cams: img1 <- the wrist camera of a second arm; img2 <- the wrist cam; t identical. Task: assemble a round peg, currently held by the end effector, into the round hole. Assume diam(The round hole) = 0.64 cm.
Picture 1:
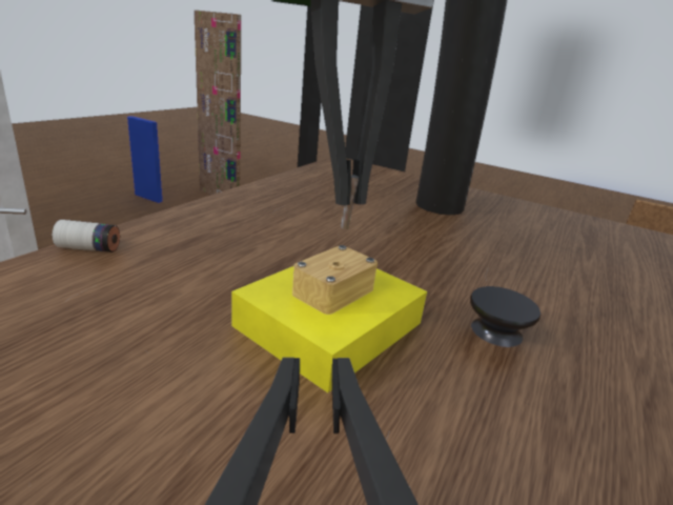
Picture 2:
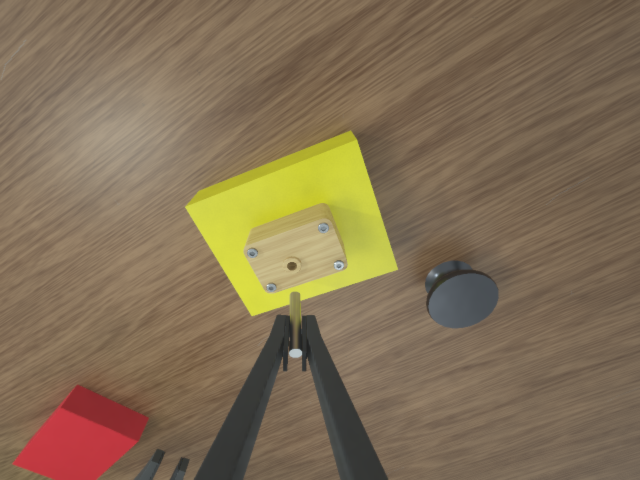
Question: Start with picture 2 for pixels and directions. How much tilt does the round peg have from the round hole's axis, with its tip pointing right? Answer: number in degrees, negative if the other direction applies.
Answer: -2.5
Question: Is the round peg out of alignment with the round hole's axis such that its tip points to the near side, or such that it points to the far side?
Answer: Near side
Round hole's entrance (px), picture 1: (336, 263)
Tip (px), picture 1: (344, 227)
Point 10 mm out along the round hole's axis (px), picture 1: (338, 251)
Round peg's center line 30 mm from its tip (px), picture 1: (352, 187)
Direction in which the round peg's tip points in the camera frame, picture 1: [-0.17, 0.87, 0.47]
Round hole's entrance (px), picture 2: (292, 266)
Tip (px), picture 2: (295, 295)
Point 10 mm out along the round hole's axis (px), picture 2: (291, 275)
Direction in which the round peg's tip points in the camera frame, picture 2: [-0.05, -0.53, 0.85]
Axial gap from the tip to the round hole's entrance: 28.4 mm
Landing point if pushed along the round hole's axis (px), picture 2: (296, 266)
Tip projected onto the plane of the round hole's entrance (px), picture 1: (340, 263)
